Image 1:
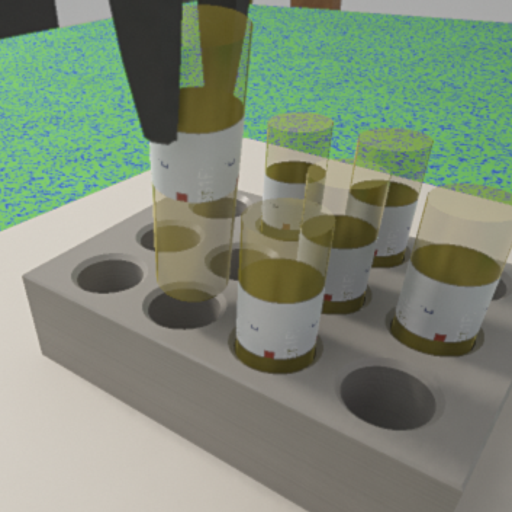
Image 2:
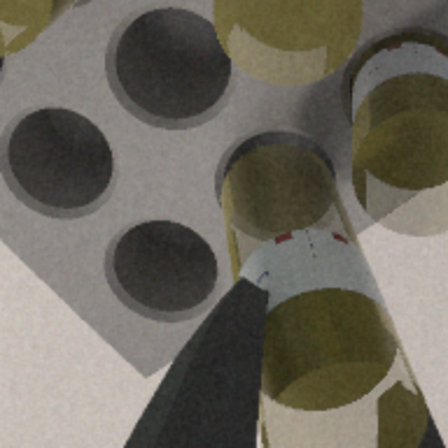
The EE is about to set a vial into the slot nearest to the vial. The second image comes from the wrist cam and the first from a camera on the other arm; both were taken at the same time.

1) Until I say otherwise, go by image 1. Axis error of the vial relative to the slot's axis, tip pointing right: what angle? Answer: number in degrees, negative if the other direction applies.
-2
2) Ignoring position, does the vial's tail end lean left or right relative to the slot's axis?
right
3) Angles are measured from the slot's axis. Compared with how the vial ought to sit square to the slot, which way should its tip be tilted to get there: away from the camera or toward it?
Toward it
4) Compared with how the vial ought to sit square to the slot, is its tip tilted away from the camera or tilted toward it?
Away from the camera
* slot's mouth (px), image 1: [184, 304]
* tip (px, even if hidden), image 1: [192, 277]
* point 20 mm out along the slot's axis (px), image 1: [182, 255]
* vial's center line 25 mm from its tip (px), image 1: [194, 219]
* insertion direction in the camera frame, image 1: [0.04, 0.77, 0.63]
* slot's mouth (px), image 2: [279, 186]
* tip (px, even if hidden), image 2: [277, 194]
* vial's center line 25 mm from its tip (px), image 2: [293, 249]
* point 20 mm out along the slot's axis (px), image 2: [272, 226]
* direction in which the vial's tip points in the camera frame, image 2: [-0.18, -0.43, 0.89]
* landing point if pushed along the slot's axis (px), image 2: [281, 174]
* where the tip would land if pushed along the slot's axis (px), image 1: [193, 303]
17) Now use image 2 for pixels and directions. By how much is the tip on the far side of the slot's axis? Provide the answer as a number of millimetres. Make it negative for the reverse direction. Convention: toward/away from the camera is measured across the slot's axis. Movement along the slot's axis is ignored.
-3.3
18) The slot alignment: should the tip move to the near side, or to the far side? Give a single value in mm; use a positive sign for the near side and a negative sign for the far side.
-3.3
